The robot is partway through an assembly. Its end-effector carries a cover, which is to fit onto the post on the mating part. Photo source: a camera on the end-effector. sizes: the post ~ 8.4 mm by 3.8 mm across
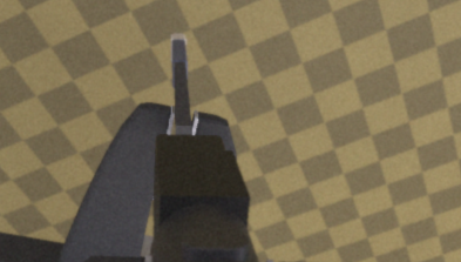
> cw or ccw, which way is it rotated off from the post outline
cw
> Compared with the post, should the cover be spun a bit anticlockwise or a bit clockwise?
anticlockwise
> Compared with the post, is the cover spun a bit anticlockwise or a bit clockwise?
clockwise
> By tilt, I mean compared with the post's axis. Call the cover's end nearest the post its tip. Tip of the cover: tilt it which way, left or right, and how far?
2.9° to the right
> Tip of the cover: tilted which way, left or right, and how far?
2.9° to the left
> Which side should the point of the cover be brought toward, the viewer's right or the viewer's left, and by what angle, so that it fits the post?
The viewer's right, 2.9°
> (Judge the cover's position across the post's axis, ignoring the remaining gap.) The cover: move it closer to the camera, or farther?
Farther
